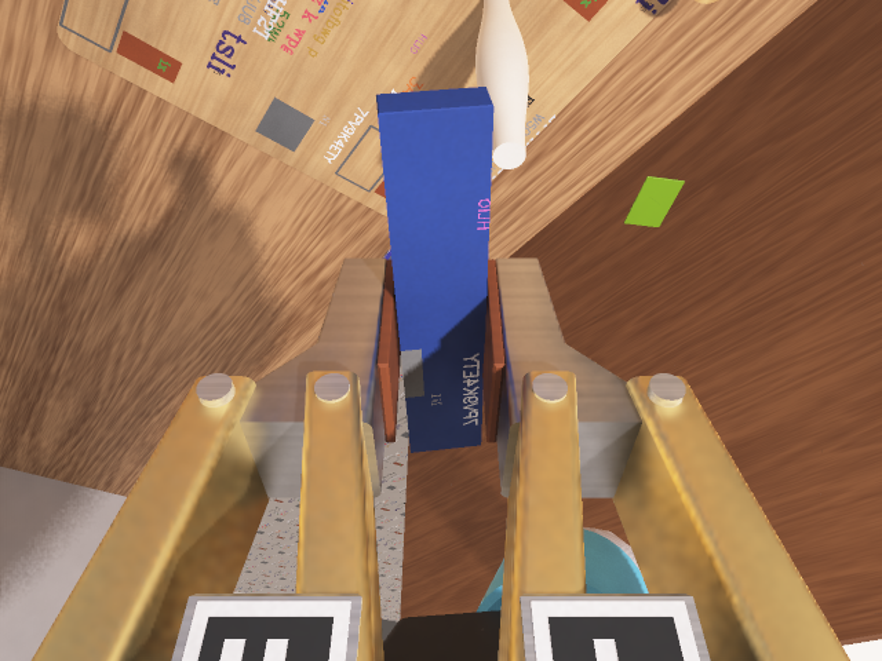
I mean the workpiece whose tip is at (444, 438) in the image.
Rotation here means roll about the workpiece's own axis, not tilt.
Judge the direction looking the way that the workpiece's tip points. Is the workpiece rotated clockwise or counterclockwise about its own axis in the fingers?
Counterclockwise
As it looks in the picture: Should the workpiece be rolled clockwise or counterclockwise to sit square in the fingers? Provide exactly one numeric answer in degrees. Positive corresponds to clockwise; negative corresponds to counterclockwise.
6
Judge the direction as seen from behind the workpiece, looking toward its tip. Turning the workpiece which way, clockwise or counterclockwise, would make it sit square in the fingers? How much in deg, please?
Clockwise, 6 deg
